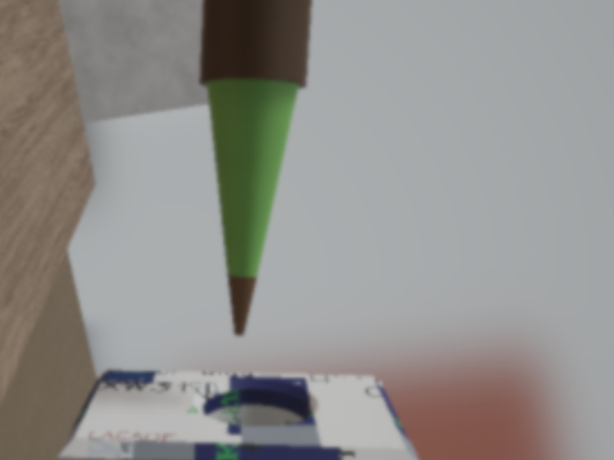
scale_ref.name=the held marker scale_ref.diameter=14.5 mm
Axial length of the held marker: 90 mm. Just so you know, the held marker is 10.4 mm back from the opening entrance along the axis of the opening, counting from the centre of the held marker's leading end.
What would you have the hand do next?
Swing the held marker's tail end 2° left and 6° closer to the camera, pivoting on its leading end. Move the held marker 2.5 mm right and 1.0 mm farther from the camera. Then push it straight in.
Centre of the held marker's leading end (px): [239, 334]
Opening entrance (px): [255, 401]
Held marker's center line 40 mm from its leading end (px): [254, 43]
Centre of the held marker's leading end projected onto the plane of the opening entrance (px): [238, 403]
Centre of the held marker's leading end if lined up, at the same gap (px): [256, 333]
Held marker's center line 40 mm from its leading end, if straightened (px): [243, 39]
